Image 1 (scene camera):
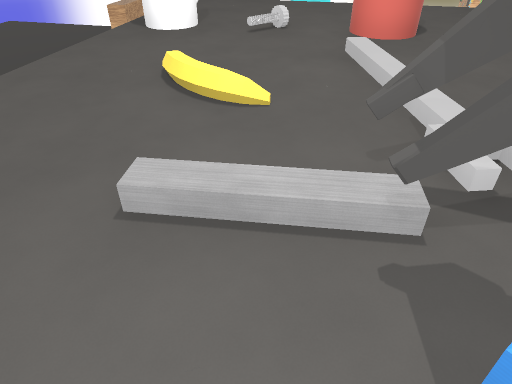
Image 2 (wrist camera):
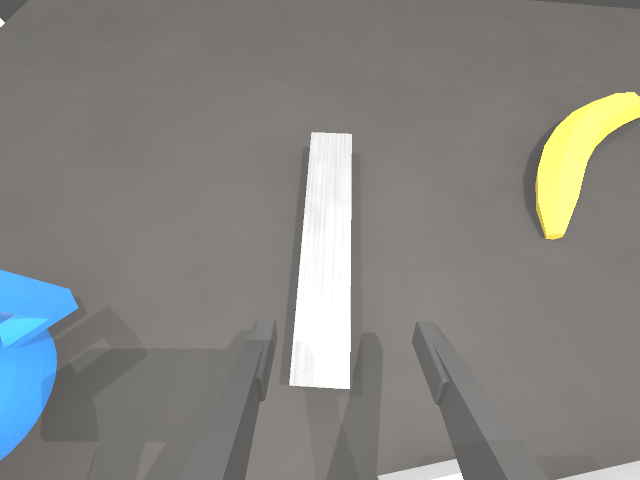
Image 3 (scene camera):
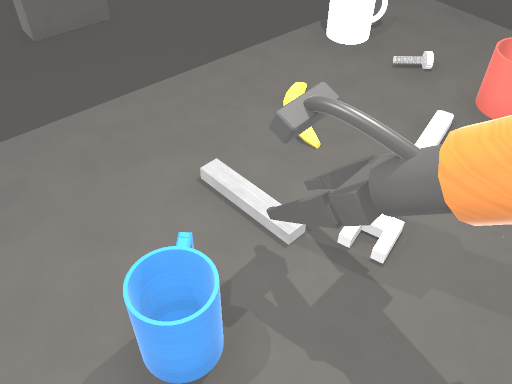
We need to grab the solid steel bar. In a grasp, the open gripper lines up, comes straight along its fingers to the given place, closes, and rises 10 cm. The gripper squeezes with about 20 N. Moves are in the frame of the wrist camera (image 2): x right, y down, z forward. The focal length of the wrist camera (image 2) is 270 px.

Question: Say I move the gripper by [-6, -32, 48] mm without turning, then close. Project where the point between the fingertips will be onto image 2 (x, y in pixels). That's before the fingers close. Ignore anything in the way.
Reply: [326, 245]

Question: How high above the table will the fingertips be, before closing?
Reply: 9 mm

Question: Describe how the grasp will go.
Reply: It's held firmly, and lifts cleanly.
